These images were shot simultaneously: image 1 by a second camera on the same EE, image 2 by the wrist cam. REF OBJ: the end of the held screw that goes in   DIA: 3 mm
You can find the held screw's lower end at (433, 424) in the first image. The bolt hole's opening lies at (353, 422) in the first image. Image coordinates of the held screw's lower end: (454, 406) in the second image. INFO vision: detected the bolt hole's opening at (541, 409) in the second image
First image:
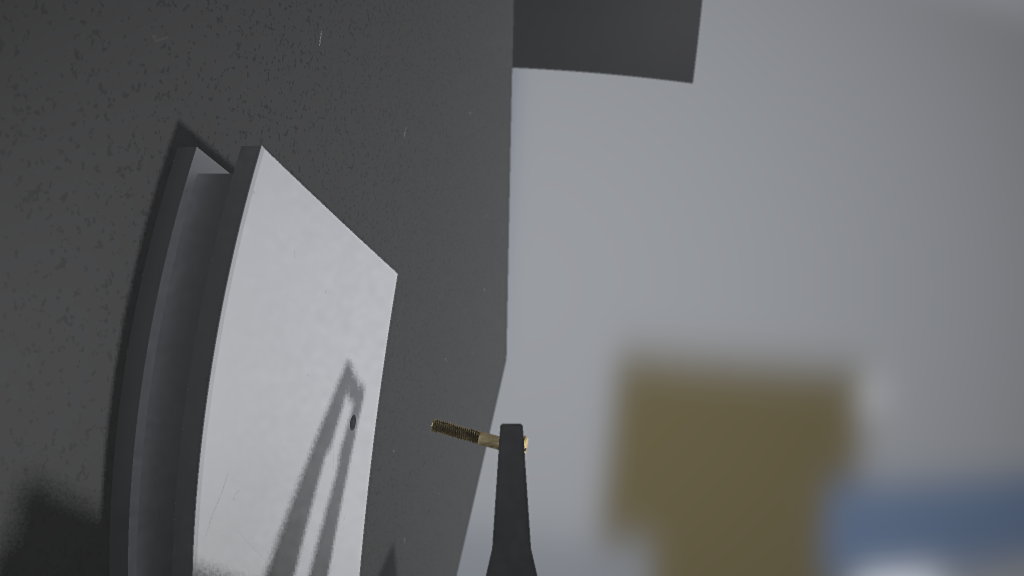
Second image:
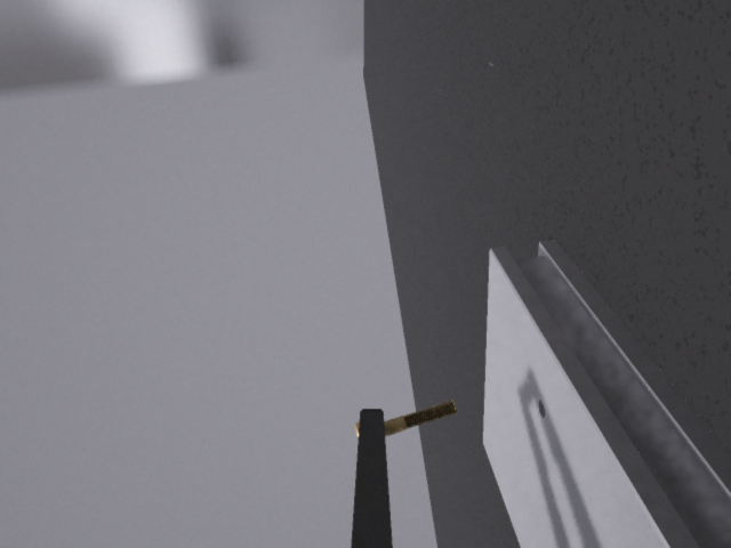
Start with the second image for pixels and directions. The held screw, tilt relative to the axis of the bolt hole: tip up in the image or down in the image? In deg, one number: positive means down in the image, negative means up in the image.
-9.2
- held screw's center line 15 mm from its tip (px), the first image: (499, 443)
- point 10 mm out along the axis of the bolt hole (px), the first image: (395, 429)
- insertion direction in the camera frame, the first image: [-0.99, -0.09, 0.11]
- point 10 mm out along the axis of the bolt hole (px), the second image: (493, 416)
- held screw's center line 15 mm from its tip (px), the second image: (383, 429)
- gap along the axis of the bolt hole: 17.7 mm
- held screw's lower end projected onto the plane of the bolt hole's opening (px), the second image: (538, 393)
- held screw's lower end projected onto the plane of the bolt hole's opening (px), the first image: (357, 413)
